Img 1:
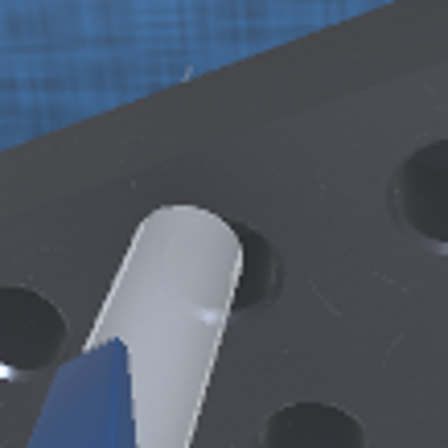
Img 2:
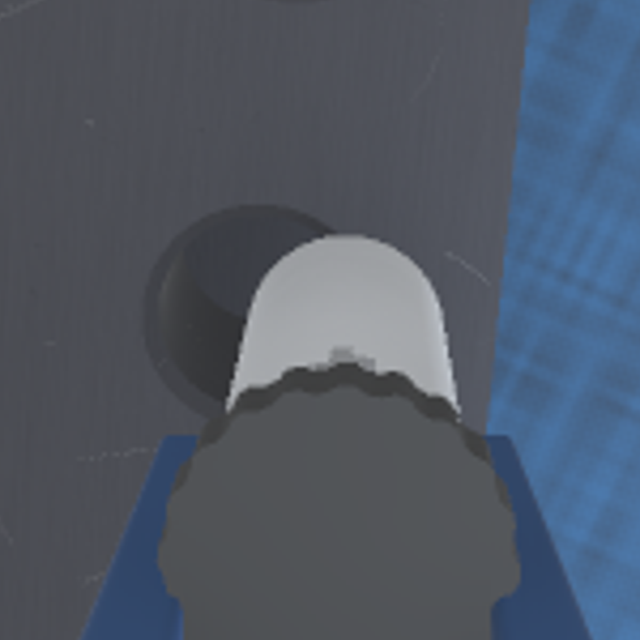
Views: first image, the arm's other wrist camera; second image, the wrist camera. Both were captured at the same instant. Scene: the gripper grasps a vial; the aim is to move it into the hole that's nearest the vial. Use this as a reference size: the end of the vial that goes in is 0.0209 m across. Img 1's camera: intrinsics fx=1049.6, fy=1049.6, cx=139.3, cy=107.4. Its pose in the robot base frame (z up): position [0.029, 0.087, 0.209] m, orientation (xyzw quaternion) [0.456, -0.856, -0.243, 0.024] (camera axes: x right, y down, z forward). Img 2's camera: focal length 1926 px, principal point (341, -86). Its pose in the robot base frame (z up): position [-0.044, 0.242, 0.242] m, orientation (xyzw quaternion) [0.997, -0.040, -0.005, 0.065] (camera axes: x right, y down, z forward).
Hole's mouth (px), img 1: (218, 270)
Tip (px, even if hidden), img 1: (189, 248)
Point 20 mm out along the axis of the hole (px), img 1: (206, 334)
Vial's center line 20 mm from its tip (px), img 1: (164, 316)
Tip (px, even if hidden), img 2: (345, 330)
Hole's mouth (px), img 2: (259, 318)
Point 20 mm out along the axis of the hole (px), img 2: (249, 386)
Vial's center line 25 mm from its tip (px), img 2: (343, 395)
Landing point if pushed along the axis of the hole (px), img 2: (345, 315)
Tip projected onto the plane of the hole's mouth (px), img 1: (192, 234)
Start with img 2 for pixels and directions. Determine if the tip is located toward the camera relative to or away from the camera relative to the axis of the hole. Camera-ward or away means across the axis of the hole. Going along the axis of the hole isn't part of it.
Toward
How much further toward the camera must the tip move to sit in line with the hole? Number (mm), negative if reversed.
-1
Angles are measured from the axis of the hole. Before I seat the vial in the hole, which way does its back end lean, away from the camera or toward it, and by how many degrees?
Toward the camera, by 6 degrees.
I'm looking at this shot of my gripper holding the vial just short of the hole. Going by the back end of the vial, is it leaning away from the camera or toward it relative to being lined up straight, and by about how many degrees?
Toward the camera, 6°
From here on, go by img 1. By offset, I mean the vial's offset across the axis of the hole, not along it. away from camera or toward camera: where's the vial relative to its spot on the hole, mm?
toward camera, 7 mm
